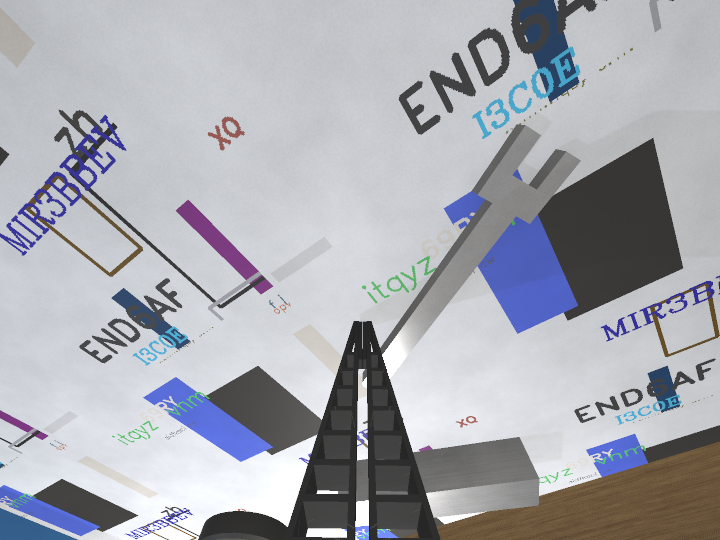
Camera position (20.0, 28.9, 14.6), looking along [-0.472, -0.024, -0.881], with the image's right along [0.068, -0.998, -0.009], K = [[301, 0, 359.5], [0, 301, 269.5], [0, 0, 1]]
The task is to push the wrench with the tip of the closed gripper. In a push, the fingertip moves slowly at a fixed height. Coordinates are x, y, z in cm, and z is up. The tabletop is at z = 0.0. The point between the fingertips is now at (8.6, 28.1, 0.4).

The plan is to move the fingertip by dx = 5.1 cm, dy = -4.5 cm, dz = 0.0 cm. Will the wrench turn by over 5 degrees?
No

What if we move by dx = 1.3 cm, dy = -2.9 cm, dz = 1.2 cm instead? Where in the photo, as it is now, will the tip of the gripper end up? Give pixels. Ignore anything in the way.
(417, 323)

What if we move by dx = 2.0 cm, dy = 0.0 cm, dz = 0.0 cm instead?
(365, 297)

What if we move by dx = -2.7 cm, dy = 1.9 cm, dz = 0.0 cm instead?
(330, 357)

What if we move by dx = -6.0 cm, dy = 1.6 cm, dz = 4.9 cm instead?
(325, 469)
